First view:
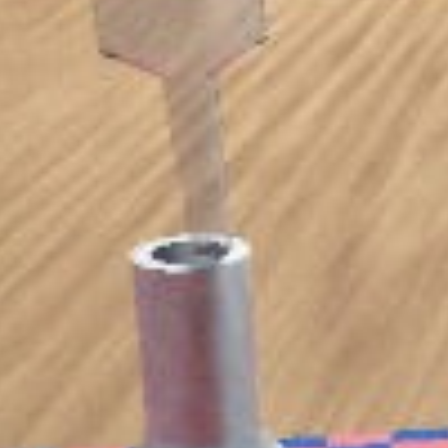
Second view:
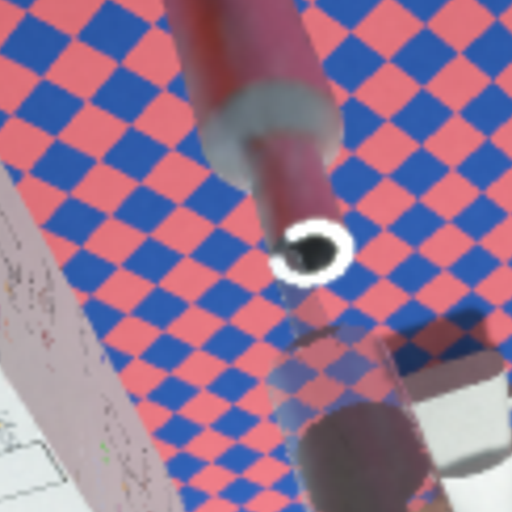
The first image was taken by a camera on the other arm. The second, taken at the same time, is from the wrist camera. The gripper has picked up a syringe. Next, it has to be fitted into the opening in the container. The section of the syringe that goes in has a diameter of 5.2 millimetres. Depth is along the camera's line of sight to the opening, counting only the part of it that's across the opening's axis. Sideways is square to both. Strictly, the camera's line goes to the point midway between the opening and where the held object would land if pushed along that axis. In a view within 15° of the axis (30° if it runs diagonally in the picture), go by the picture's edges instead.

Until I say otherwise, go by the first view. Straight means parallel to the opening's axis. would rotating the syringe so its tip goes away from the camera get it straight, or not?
yes
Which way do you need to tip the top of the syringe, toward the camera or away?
toward
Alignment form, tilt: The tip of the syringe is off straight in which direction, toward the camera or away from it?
The tip is off straight by 3° toward the camera.
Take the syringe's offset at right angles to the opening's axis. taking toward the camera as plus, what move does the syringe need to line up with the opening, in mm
-3.5 mm
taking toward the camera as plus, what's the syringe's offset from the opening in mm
+3.5 mm
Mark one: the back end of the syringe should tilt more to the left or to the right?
right
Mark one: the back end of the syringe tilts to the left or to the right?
left
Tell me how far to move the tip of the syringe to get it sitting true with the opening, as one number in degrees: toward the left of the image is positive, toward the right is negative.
3°
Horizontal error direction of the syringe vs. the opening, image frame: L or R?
R
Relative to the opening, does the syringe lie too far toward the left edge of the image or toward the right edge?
It lies too far toward the right edge.
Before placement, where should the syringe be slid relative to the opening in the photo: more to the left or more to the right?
It should be slid more to the left.
